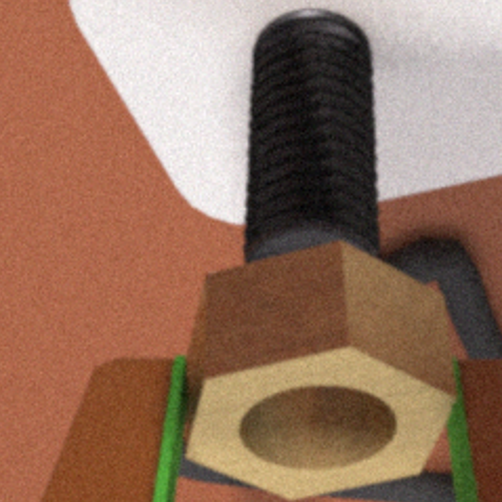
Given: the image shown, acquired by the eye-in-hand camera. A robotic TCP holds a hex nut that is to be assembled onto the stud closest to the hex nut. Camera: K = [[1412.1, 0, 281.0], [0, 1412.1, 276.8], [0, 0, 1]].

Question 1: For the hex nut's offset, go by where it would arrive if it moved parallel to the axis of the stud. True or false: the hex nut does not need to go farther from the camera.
False
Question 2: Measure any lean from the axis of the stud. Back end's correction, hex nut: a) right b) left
b
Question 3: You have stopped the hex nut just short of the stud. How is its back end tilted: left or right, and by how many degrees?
Right, 3°
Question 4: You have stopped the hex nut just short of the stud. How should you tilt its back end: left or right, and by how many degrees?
Left, 3°
